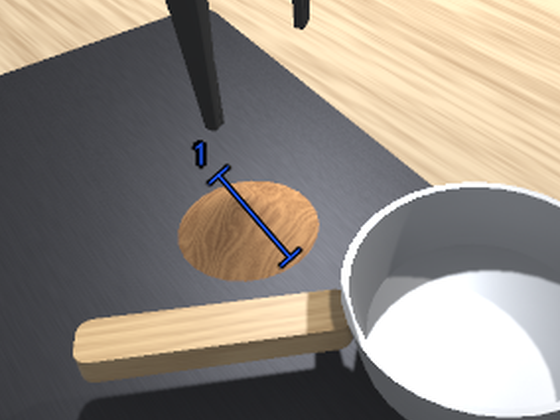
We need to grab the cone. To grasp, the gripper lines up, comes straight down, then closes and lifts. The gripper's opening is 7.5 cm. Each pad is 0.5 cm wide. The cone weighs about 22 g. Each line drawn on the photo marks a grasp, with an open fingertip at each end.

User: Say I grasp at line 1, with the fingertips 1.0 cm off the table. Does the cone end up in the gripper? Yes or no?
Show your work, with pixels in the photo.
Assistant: Open fingertips: [218, 175] and [290, 257]
Way in: clear.
The fingers overlap it by 1.4 cm from their tips.
They meet a corner or a slope.
That's too steep for friction to hold.
Answer: No
